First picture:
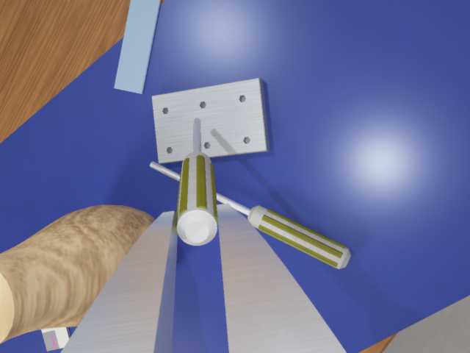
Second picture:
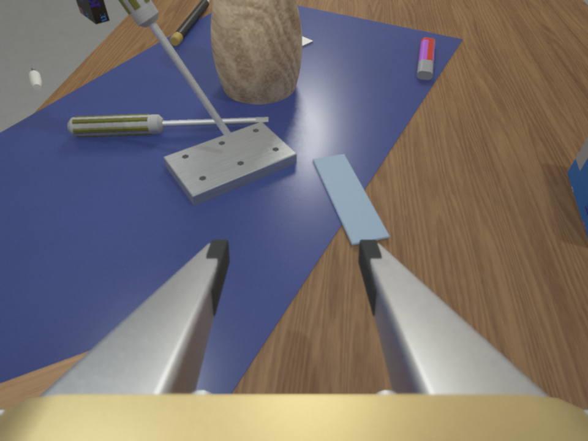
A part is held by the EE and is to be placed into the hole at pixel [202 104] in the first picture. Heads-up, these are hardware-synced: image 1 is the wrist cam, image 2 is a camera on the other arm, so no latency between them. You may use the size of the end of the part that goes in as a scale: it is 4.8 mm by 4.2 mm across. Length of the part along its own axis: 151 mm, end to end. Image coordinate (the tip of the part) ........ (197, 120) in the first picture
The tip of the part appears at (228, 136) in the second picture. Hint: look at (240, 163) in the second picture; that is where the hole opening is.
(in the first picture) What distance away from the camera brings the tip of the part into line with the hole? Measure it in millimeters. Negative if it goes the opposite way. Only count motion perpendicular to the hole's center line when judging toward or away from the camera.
5.2
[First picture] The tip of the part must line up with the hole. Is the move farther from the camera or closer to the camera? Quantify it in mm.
Farther, 5.2 mm
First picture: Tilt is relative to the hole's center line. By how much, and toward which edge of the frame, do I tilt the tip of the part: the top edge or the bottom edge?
13° toward the bottom edge
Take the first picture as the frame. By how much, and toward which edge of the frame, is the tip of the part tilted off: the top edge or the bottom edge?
13° toward the top edge
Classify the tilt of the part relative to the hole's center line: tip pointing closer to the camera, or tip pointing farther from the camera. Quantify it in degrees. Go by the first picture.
Farther, 27 degrees
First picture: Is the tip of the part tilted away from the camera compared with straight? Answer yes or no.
yes
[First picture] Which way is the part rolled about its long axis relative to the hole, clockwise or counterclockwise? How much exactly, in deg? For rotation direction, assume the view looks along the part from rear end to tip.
Hard to tell from this view: somewhere between 17 degrees clockwise and 17 degrees counterclockwise. A closer look or another angle would help.
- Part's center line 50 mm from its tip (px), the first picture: (197, 144)
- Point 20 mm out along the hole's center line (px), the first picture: (191, 101)
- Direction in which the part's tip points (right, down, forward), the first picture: [-0.08, -0.37, 0.93]
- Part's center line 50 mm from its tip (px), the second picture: (184, 71)
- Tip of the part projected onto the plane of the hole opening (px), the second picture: (231, 154)
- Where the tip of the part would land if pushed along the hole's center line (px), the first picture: (205, 122)
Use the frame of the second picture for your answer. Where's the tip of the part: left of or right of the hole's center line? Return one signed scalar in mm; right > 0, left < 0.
-5.6
